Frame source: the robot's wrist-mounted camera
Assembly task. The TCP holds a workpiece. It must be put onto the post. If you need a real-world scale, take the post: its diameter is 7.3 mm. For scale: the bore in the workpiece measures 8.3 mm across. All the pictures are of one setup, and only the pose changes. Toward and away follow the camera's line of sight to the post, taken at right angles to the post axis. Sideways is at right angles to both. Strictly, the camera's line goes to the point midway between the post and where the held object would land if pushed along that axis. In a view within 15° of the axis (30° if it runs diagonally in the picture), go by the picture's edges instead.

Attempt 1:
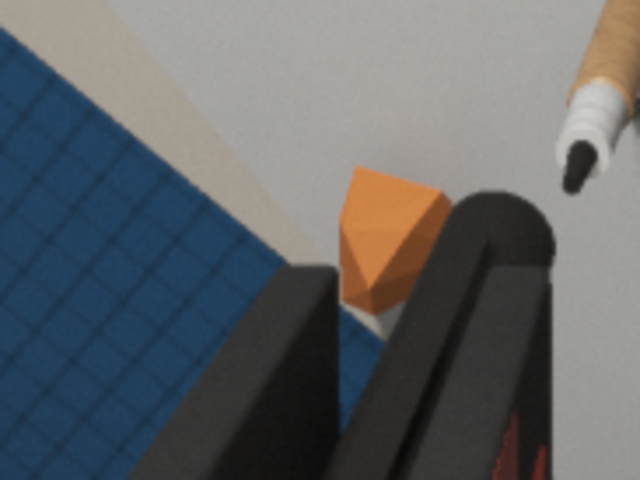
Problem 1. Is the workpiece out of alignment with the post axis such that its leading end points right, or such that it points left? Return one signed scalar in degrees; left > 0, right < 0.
0
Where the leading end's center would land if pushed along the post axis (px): (525, 179)

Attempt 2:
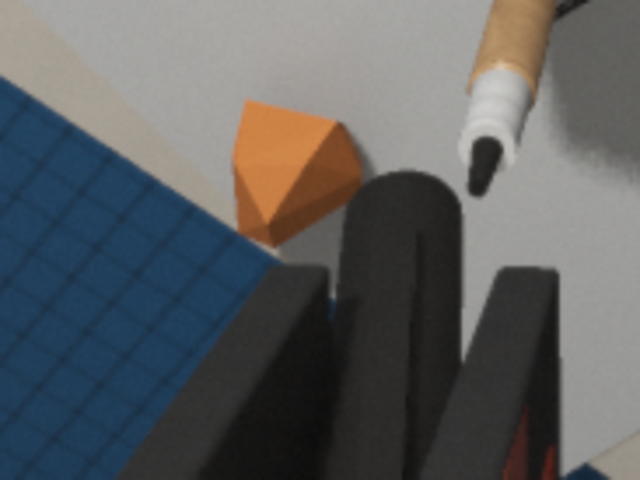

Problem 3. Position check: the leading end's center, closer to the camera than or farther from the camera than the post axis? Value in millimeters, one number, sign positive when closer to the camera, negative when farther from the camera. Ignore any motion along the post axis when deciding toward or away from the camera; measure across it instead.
-2.4

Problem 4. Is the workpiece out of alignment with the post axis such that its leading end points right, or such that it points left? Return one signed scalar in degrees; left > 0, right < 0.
10
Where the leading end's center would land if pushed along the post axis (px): (412, 190)

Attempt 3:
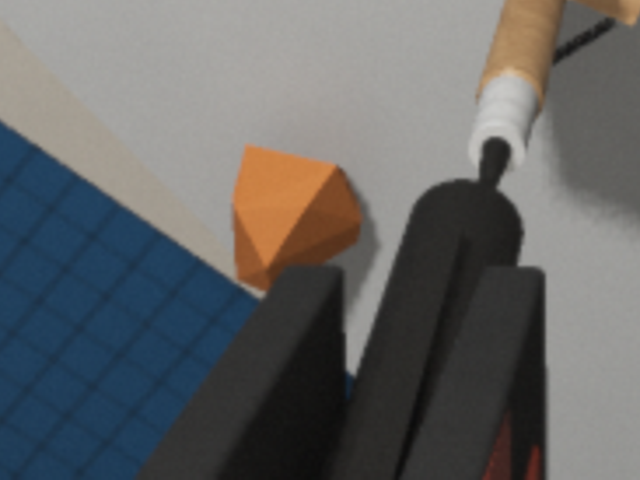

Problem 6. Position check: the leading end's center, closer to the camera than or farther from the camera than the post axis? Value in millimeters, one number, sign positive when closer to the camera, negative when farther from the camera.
0.8

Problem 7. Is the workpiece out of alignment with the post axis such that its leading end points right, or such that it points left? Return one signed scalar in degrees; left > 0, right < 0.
0
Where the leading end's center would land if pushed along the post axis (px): (480, 177)

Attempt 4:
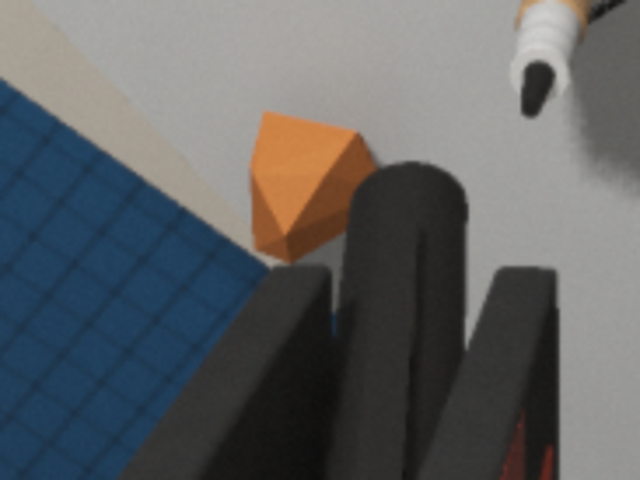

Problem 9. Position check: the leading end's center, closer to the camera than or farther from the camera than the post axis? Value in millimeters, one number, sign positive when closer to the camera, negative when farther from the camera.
-12.5

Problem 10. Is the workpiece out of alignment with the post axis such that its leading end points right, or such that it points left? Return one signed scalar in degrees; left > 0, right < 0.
11
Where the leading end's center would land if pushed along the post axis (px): (417, 183)

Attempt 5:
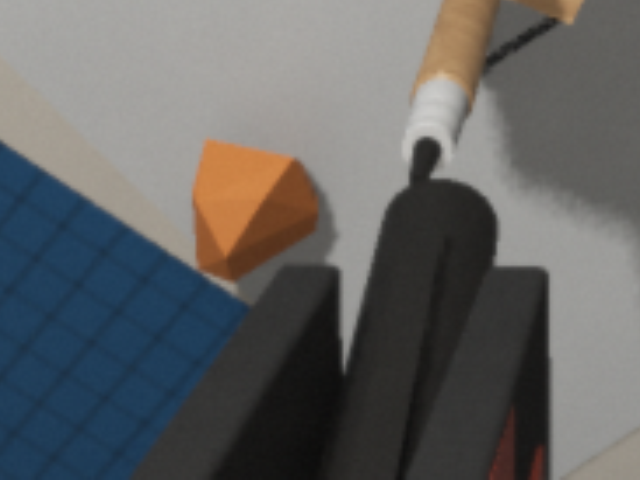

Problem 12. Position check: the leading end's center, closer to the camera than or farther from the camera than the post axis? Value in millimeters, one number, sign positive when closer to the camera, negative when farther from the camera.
10.1

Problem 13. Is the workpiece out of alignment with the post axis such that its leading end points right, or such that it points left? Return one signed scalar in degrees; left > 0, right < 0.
3
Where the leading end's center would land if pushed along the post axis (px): (468, 119)

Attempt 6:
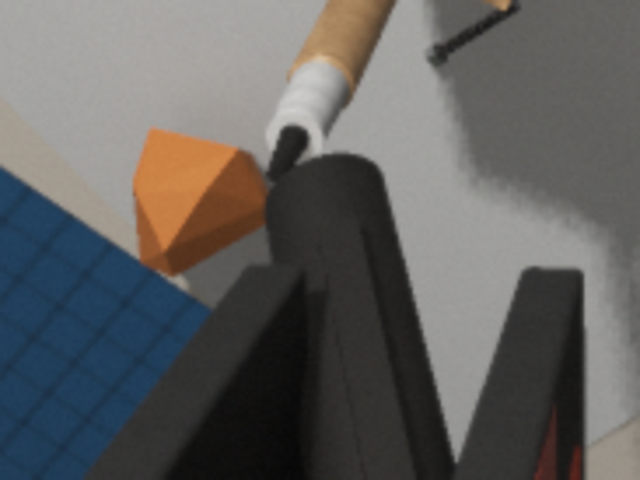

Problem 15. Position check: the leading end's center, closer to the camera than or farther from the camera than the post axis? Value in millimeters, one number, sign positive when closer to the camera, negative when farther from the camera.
6.5

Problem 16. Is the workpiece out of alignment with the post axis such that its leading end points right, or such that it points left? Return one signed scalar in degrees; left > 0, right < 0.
27
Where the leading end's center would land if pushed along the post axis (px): (345, 148)
